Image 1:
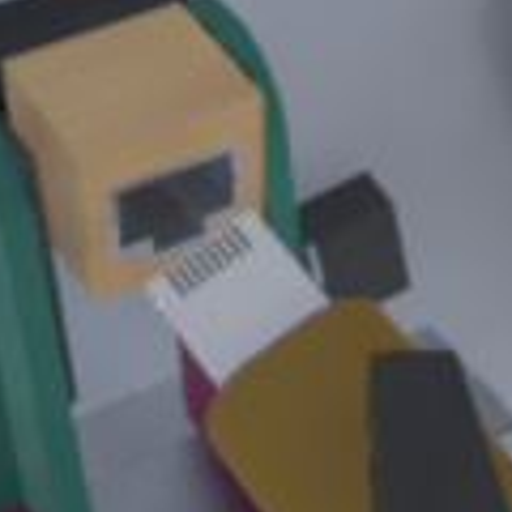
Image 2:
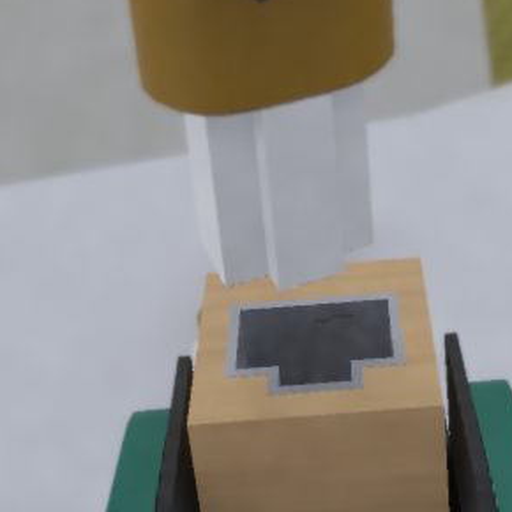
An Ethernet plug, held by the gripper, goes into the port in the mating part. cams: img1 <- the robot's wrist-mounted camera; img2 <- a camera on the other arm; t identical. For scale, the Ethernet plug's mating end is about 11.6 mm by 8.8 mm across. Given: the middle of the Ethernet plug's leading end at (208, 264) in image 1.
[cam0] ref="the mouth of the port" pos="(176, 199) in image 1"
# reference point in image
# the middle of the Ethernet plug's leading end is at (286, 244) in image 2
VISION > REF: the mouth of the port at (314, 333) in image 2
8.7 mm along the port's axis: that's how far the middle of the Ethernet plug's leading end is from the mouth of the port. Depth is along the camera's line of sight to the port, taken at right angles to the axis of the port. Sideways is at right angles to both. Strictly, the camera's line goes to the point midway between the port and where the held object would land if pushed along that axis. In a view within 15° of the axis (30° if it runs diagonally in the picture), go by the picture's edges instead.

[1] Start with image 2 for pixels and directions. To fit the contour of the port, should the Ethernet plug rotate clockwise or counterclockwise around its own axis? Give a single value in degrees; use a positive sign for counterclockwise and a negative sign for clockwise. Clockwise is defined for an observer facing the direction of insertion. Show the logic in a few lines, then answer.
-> Across its tip, its midline runs from (213, 265) to (356, 223)
Matched to the port, that would run from (210, 249) to (362, 238)
So it's rolled about 21° counterclockwise
Final answer: -21
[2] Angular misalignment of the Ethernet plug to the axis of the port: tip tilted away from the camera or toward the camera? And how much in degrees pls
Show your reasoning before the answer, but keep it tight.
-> If it were straight, the Ethernet plug would be seen about 55° from end-on
It's seen about 55° from end-on
Its tail end leans 55 - 55 = 0°
Final answer: 0°
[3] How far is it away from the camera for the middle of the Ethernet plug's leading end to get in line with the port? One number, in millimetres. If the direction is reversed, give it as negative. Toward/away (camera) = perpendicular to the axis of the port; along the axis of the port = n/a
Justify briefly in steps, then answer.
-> Image 2: tip at (286, 244), port at (314, 333)
Image 1: tip at (208, 264), port at (176, 199)
Let g be the gap along the axis, d the offset away from image 2's camera, and s the offset to the right in image 2
s ≈ -1.4 mm
In image 2 it looks 6.7 mm out along the axis: 0.78 g + 0.63 d + 0.01 s = 6.7
In image 1 it looks 6.3 mm out along the axis: 0.75 g - 0.61 d + 0.24 s = 6.3
Solving: g = 8.7 mm, d = -0.1 mm
Final answer: 0.1
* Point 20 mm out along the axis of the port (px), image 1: (286, 336)
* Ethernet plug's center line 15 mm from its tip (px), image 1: (295, 372)
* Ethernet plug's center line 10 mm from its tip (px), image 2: (275, 128)
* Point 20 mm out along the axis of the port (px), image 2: (292, 109)
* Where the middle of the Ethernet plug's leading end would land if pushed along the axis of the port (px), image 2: (296, 337)
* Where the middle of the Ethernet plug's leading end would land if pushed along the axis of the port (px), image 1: (163, 207)
